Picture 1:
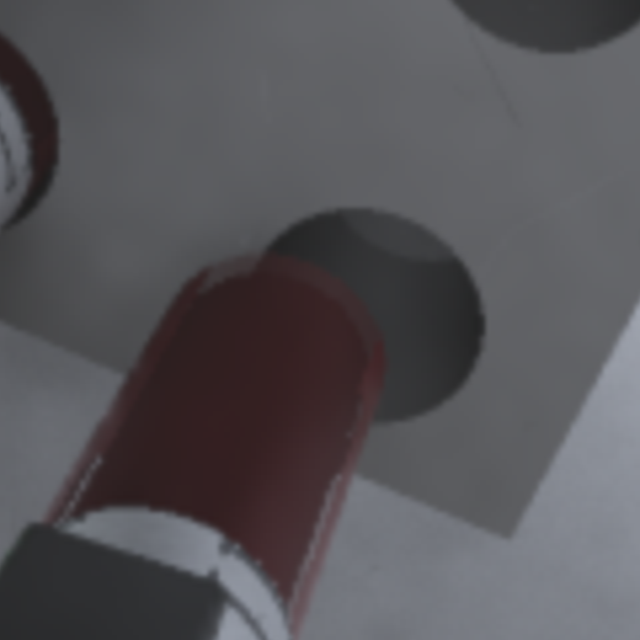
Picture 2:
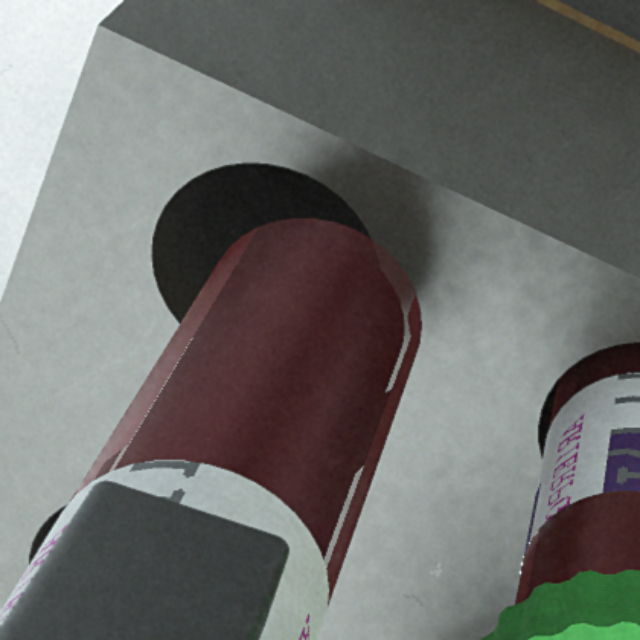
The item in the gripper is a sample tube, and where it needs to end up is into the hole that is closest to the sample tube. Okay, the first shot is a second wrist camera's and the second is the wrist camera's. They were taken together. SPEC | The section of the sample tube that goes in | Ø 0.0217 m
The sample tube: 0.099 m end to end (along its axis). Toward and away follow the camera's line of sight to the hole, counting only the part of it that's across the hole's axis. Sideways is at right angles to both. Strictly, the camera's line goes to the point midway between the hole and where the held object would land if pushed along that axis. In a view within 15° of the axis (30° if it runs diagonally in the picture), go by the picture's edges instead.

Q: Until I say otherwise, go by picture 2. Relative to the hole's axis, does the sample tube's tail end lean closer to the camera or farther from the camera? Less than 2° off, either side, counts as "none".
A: none
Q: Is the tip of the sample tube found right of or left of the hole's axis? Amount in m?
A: Right, 0.007 m
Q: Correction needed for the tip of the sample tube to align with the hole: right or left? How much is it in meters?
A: Left, 0.007 m
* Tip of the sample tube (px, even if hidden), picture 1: (276, 352)
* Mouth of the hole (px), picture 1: (365, 319)
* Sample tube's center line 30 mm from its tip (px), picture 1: (205, 506)
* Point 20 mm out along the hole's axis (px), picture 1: (331, 408)
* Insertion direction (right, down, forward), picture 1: [-0.02, -0.49, 0.87]
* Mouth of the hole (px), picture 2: (266, 269)
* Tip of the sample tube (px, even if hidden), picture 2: (317, 312)
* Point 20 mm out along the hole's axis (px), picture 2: (219, 354)
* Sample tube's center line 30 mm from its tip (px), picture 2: (247, 459)
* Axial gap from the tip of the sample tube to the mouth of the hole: 0.009 m
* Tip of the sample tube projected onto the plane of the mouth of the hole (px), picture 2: (335, 275)
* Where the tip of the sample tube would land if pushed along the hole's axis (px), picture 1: (294, 313)
